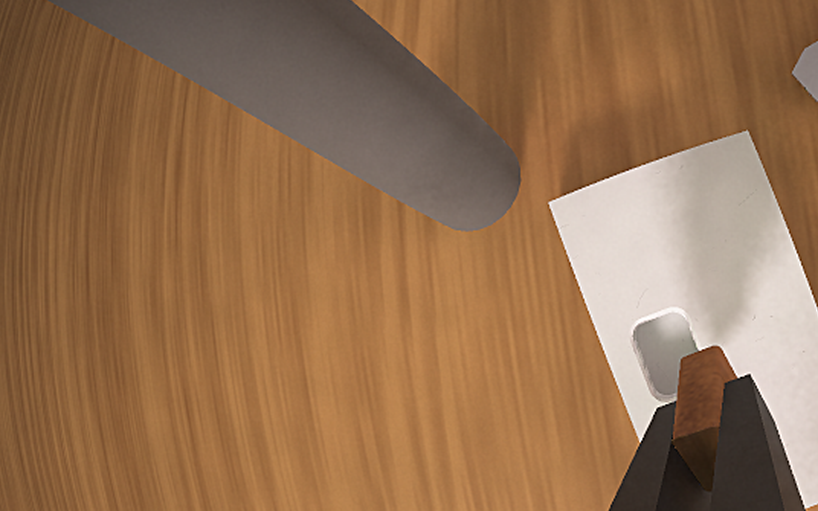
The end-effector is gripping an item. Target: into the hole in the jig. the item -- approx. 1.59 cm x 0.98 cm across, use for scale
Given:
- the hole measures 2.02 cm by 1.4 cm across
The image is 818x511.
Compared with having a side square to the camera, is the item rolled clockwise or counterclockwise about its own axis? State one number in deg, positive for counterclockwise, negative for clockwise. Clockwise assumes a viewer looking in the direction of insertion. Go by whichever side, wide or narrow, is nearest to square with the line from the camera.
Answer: 26
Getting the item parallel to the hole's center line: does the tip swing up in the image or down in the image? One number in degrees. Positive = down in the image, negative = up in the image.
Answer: 32
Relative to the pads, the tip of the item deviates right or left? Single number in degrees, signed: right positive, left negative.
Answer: 0
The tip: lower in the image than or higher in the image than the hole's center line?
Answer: Lower
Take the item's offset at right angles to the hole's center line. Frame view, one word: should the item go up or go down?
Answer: up
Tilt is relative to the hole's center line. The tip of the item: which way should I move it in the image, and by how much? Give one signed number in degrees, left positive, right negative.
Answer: 4°
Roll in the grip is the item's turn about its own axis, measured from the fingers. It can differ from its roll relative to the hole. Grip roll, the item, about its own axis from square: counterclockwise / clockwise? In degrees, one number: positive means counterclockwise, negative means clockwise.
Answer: 0
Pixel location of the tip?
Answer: (713, 377)
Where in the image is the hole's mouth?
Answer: (670, 354)
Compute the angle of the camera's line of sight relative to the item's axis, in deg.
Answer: 36
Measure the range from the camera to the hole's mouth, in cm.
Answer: 14.2 cm
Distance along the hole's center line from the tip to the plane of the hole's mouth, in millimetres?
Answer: Can't tell exactly when looking along the axis: roughly 5 to 20 mm. A side view would help.
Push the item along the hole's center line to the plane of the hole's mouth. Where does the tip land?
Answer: (710, 374)
